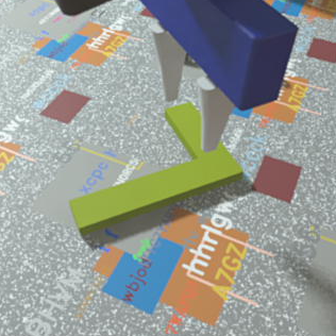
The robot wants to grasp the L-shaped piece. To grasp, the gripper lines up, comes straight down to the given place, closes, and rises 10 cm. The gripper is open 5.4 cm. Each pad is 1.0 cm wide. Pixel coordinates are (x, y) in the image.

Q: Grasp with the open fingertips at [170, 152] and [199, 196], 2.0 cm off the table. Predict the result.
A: The fingers miss it, and close on air.
